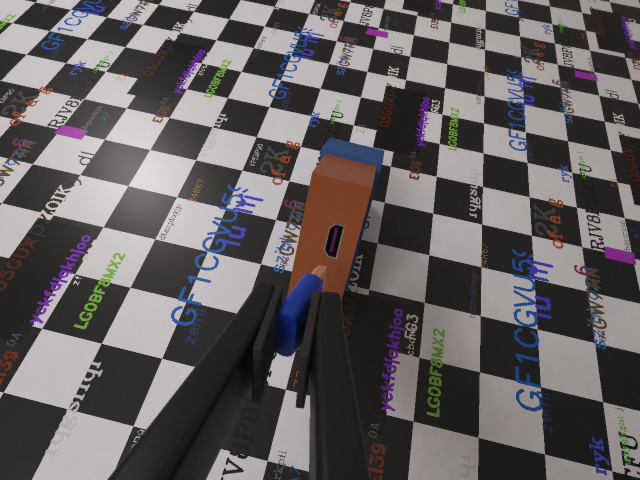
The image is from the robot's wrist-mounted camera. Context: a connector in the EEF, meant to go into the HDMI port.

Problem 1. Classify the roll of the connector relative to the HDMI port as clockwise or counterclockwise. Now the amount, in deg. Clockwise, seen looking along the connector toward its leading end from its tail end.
Counterclockwise, 7°
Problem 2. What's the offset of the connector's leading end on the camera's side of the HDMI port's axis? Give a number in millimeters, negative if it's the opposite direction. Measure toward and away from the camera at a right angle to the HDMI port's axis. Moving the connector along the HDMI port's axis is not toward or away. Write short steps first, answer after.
Leading end at (319, 282), HDMI port at (333, 240)
Gap along the axis ≈ 34.0 mm
Pushed straight in, it lands at (333, 242)
Its miss has a component of 1.7 px away from the camera
Scale that way ≈ 2.16 px/mm
Offset = 1.7 / 2.16 = 0.8 mm
Answer: -0.8
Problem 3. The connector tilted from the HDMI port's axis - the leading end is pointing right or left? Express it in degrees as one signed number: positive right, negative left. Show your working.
Leading end at (319, 282)
30 mm back along its center line: (287, 331)
If it were straight, that would be at (300, 336)
The difference has a component of 13.8 px left
At about 3.56 px/mm, that's 13.8 / 3.56 = 3.9 mm
Its tail end leans asin(3.9 / 30) = 7° that way, so its leading end points right
Answer: 7
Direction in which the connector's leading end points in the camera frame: [0.29, -0.36, 0.89]
